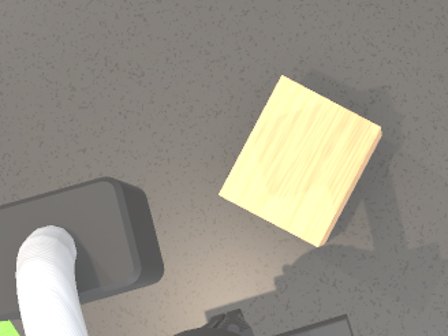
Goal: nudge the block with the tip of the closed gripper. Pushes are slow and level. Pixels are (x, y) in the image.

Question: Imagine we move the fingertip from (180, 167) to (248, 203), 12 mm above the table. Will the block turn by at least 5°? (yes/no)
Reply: yes
